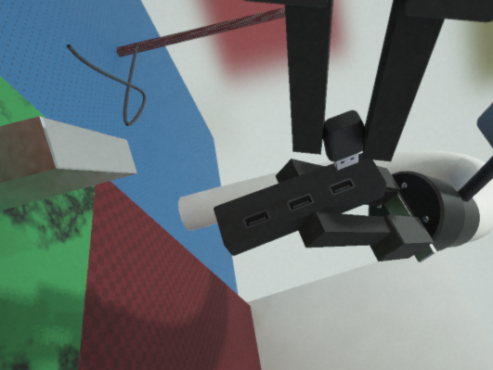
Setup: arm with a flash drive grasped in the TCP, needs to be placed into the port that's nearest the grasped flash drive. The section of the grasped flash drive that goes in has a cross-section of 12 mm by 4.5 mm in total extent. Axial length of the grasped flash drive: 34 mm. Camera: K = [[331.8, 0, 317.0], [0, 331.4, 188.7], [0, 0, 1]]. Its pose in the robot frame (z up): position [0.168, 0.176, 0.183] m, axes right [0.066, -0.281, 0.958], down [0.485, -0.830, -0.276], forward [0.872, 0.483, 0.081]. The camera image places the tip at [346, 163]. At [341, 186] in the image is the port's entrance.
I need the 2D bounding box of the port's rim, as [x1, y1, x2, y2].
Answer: [330, 179, 353, 193]
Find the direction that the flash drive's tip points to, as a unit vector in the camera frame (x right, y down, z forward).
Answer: [0.12, 0.46, 0.88]
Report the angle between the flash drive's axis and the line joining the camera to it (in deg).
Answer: 32 degrees
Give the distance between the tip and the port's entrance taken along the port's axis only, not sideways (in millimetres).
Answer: 22.2 mm
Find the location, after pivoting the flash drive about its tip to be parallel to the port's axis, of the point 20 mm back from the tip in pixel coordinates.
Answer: [348, 138]
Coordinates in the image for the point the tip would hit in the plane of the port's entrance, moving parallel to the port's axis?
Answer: [344, 184]
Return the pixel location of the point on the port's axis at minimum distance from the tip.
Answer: [343, 164]
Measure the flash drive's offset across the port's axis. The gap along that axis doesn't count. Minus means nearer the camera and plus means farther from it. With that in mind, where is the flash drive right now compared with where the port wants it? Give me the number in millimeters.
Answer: +1.3 mm
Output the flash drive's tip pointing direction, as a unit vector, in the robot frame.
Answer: [1.00, 0.01, 0.06]
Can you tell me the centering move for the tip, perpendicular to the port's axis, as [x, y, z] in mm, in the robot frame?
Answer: [-0.1, -0.7, -1.7]
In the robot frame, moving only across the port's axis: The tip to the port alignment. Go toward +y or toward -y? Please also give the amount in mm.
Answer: -y, 0.7 mm
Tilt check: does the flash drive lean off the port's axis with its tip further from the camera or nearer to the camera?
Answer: further
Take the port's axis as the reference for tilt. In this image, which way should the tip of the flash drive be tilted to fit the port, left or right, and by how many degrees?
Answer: Left, 5 degrees
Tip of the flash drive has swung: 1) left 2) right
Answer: 2
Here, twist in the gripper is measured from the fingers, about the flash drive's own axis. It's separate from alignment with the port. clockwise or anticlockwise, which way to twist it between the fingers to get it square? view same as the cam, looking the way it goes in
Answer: clockwise
